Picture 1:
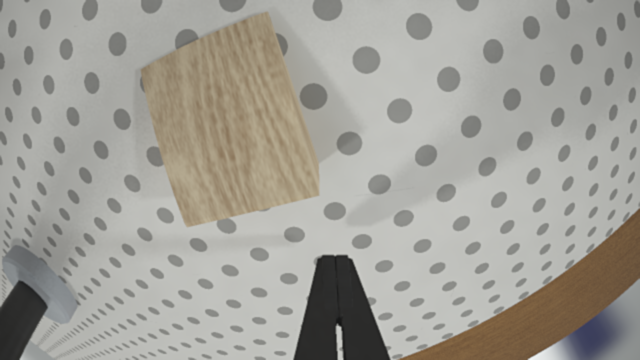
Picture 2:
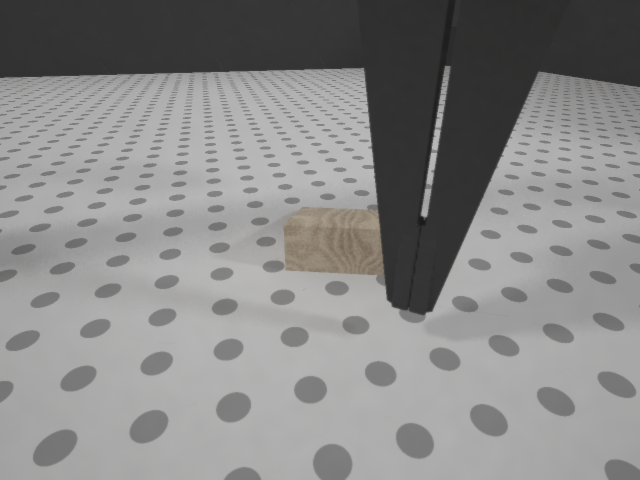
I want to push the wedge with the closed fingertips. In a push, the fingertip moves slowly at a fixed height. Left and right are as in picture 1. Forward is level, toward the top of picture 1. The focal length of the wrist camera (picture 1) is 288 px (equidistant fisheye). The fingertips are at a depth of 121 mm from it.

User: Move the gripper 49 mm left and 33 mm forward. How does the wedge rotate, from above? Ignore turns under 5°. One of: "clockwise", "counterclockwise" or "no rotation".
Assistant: clockwise
